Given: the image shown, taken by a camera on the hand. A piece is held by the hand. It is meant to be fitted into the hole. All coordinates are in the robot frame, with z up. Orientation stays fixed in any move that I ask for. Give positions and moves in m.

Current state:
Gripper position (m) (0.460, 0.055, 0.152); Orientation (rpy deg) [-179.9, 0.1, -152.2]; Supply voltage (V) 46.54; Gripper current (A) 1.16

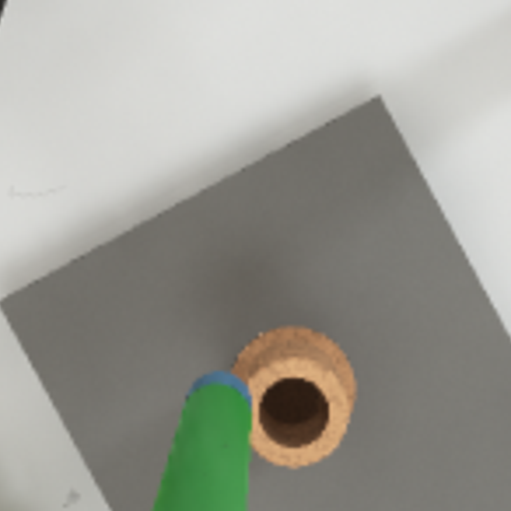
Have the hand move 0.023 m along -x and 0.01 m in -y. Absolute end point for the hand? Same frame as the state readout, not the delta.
(0.437, 0.045, 0.152)
